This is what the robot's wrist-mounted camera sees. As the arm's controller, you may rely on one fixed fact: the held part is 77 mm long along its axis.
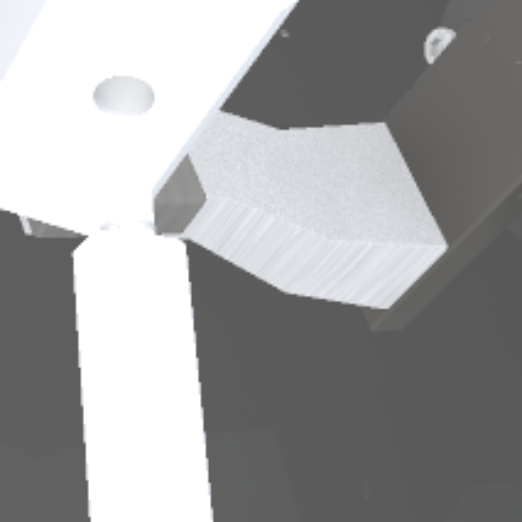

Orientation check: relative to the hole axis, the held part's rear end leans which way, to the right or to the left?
right
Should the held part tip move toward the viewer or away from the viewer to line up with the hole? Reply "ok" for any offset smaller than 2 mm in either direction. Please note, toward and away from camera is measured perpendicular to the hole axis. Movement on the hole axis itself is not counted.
toward
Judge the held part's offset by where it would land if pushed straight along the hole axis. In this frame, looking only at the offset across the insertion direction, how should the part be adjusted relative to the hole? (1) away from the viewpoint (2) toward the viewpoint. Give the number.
2
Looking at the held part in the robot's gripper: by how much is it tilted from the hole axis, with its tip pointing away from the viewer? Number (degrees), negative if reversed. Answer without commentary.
-15
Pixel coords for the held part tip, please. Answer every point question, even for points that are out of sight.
[124, 186]
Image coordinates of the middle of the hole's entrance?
[123, 99]
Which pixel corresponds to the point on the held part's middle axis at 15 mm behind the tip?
[137, 351]
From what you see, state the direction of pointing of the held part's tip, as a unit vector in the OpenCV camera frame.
[-0.08, -0.92, 0.39]
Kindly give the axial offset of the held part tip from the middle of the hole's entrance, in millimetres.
7.1
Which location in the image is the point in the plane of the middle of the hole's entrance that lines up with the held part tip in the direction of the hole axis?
[125, 125]
